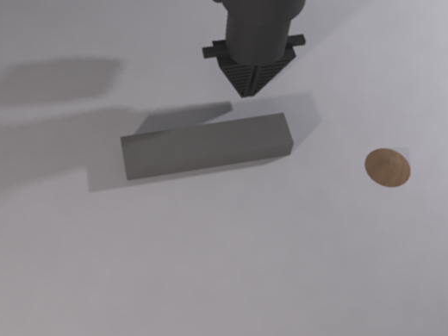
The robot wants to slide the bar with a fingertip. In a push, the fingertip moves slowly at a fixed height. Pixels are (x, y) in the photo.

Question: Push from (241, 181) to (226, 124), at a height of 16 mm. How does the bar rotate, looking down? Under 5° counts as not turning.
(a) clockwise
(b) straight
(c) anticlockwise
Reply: c
